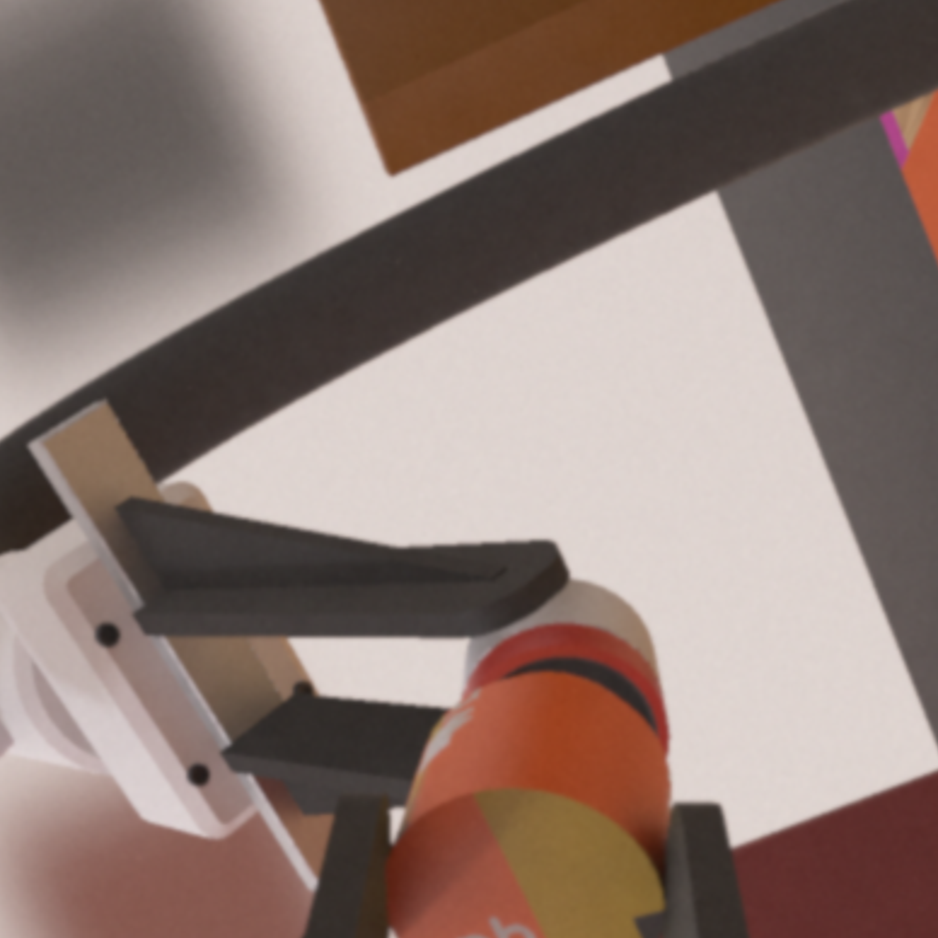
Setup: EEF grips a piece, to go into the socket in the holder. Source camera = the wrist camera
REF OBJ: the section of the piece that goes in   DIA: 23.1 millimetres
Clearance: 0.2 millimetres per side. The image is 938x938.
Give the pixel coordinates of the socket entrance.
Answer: [563, 743]

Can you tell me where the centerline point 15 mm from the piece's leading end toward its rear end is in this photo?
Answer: [536, 831]

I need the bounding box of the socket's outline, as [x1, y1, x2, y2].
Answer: [474, 660, 653, 819]

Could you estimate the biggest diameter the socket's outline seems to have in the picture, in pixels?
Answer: 179

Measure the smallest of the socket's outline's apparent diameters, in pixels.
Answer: 158

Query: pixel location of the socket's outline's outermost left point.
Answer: [474, 746]

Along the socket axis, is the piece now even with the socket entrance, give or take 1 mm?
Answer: No

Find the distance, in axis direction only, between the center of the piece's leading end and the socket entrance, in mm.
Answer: 21

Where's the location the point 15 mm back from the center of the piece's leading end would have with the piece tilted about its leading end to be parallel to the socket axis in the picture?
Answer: [553, 824]

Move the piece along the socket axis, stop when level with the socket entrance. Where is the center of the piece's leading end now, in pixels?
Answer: [549, 680]

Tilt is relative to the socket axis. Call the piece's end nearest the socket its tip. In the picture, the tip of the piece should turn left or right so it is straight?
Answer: left

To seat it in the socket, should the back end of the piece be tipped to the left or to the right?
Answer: right

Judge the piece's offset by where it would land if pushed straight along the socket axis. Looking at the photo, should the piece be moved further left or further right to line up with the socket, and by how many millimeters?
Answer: Further right, 1 mm

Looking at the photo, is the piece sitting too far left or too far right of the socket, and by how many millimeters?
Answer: Too far left, 1 mm

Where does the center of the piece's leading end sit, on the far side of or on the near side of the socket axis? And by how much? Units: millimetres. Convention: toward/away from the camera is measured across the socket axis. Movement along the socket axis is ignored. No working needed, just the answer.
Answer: 9 mm to the near side

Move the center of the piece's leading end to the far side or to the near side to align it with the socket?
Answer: Far side

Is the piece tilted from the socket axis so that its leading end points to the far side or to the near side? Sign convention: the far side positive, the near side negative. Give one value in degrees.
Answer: -3

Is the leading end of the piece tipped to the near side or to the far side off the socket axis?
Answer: Near side
